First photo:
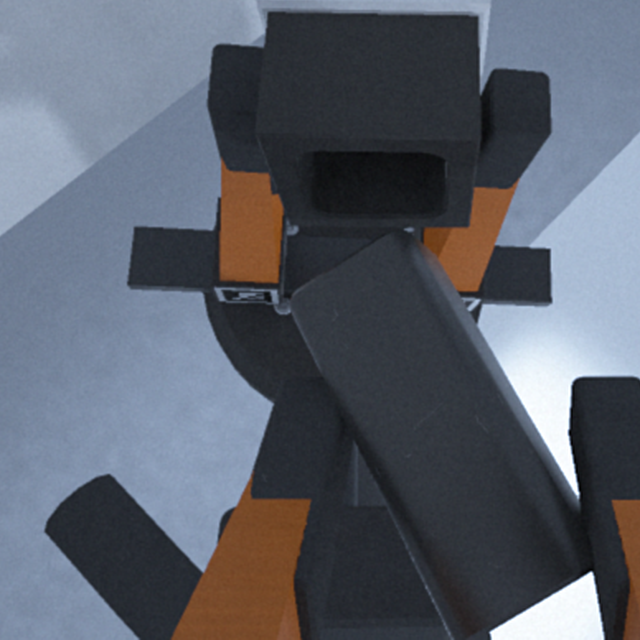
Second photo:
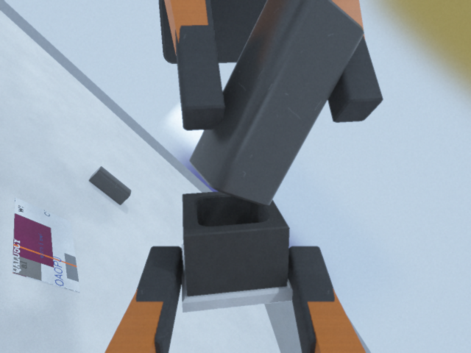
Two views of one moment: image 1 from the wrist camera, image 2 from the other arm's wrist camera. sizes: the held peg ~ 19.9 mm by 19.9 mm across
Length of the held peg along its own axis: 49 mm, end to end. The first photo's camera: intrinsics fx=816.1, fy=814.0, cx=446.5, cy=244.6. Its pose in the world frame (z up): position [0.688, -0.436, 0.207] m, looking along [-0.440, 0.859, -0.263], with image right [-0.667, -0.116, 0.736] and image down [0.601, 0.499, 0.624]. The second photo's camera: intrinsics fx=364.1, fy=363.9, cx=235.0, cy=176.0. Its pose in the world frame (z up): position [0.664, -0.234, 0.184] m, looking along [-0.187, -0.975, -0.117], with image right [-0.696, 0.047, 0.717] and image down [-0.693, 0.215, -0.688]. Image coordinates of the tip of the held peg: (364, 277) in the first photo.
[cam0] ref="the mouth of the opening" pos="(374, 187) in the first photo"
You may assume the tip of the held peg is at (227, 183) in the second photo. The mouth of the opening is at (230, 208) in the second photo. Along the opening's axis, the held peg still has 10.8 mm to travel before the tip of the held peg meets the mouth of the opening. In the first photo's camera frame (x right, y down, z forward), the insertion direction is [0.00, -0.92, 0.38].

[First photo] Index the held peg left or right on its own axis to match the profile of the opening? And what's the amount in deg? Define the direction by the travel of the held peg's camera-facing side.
19° right

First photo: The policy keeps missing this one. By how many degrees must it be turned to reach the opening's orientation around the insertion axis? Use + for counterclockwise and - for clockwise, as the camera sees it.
-19°

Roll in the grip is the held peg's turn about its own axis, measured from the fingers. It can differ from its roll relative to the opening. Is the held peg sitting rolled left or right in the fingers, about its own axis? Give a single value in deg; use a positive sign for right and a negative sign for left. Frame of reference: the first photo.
-17

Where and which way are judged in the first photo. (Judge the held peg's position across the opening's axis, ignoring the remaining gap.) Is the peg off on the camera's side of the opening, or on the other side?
the other side

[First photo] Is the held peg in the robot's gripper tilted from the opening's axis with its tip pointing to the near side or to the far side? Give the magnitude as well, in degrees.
5° to the far side

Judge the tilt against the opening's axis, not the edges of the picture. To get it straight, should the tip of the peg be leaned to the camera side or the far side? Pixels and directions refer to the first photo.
Lean it 5° to the camera side.

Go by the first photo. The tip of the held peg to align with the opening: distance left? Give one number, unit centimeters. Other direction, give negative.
-0.1

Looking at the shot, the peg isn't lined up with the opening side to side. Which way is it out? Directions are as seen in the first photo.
Left
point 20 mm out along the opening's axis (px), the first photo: (369, 322)
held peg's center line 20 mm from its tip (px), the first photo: (428, 395)
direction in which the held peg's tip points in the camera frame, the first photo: [-0.48, -0.80, 0.37]
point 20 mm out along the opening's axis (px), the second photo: (229, 143)
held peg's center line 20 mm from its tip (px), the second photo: (262, 117)
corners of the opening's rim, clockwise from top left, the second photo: (195, 197), (256, 193), (271, 220), (198, 226)
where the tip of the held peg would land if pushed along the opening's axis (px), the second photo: (228, 219)
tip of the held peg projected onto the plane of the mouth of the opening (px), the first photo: (367, 209)
